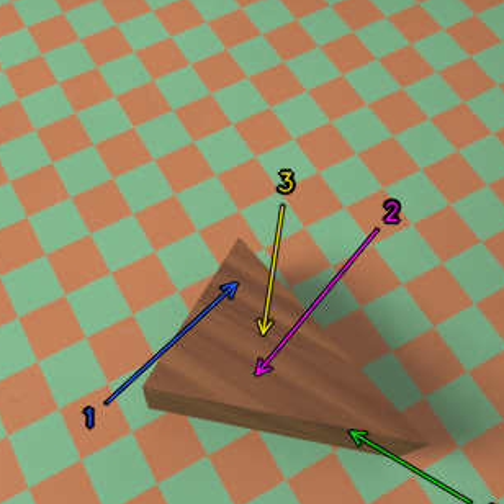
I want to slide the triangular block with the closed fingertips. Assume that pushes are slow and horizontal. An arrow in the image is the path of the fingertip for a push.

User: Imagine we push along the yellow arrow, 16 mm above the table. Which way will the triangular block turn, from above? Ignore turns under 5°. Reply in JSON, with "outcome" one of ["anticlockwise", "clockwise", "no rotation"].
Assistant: {"outcome": "anticlockwise"}
